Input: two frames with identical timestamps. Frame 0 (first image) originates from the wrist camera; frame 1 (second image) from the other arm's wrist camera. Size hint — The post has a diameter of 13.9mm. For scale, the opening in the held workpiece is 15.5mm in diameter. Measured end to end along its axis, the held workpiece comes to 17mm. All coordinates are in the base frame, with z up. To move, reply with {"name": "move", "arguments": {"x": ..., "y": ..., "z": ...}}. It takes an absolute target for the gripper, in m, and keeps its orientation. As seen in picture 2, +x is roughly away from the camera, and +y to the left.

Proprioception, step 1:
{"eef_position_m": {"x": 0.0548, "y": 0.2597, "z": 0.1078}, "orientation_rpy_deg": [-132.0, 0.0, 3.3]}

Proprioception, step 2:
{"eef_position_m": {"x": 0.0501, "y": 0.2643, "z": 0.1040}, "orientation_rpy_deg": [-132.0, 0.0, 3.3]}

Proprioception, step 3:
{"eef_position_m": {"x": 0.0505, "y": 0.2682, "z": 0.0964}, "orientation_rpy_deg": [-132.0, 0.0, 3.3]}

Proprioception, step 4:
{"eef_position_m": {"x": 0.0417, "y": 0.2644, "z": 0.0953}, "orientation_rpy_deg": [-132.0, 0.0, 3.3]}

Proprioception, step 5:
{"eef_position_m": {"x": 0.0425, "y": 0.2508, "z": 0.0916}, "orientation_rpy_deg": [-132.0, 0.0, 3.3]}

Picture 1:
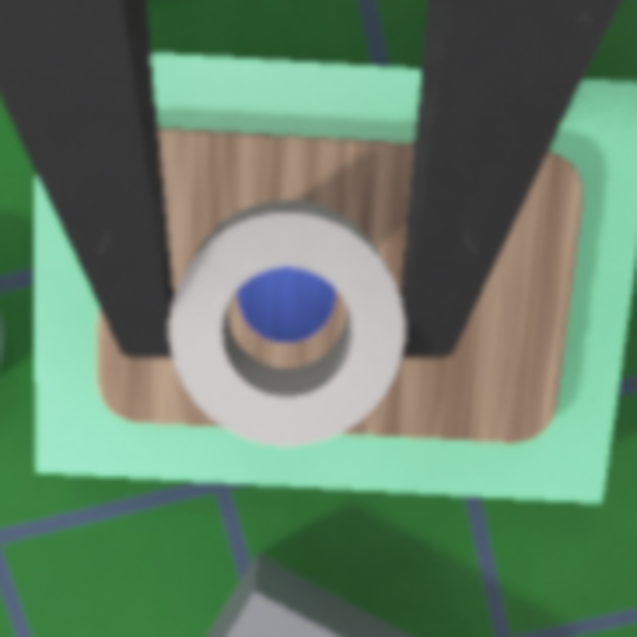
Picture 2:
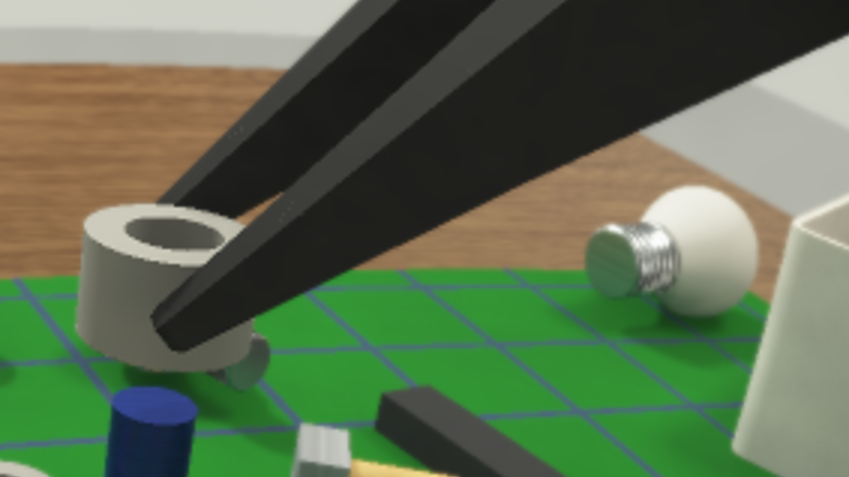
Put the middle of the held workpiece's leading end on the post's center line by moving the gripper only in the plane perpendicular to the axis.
{"name": "move", "arguments": {"x": 0.0426, "y": 0.2507, "z": 0.0916}}
